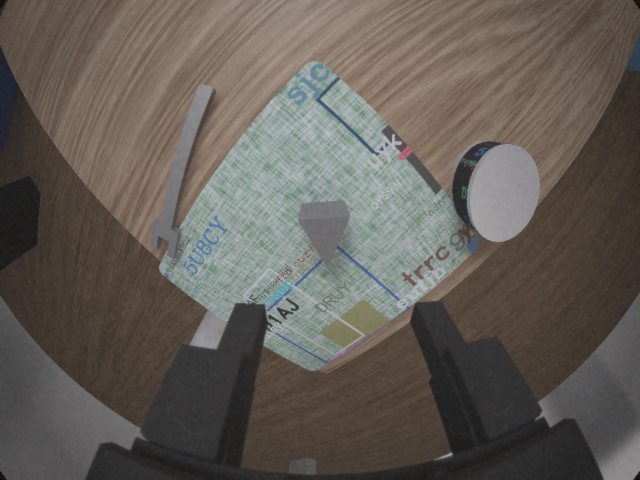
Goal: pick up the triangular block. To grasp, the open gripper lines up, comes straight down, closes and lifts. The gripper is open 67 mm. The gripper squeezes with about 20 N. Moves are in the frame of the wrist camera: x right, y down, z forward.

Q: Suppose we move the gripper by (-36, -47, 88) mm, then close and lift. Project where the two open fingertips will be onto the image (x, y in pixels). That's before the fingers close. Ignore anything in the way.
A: (246, 223) and (328, 223)

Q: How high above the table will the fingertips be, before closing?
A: 13 mm

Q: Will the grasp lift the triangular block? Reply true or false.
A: false

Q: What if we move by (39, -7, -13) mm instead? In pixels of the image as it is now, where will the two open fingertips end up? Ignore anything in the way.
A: (359, 307) and (495, 296)

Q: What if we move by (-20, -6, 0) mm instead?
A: (224, 299) and (371, 301)

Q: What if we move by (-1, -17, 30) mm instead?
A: (275, 269) and (393, 268)

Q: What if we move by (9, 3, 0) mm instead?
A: (286, 322) and (428, 317)

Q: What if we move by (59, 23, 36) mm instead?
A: (376, 330) and (467, 321)

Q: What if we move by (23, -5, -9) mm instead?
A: (316, 309) and (463, 301)

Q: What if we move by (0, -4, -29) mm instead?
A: (248, 327) and (440, 322)

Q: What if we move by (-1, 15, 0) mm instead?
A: (265, 343) and (407, 340)
